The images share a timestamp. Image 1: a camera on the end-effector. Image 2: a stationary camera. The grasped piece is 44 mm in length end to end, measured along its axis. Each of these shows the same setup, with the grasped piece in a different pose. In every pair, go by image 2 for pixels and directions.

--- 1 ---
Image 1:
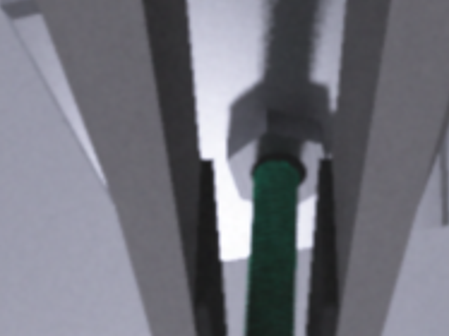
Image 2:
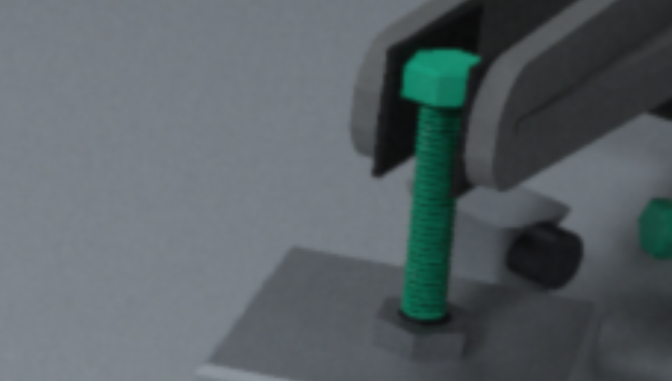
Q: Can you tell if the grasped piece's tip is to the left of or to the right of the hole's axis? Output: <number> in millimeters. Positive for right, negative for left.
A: -0.4

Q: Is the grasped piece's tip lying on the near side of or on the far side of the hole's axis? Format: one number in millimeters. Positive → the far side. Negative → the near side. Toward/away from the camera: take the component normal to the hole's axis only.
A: +0.1

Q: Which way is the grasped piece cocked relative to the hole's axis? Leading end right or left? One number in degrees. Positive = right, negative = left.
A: +2
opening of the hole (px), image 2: (425,314)
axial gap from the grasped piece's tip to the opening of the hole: 0.8 mm

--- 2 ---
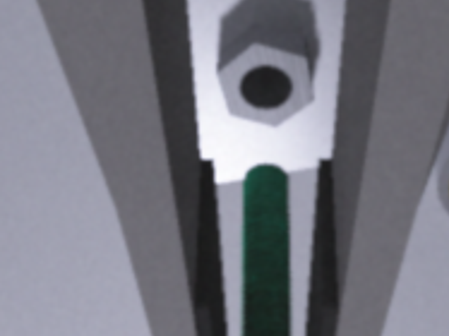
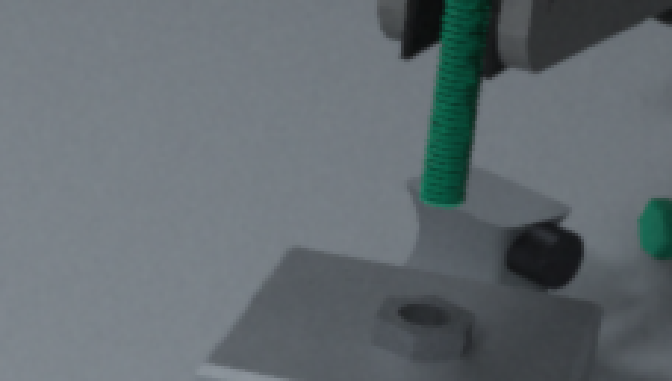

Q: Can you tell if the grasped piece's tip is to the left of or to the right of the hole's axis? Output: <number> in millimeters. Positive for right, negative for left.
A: 0.0

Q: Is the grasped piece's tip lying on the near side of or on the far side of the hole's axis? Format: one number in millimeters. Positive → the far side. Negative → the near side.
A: 0.0

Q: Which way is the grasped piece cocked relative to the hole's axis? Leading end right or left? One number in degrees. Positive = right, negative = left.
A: 0
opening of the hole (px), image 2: (425,314)
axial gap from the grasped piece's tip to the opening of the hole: 21.2 mm
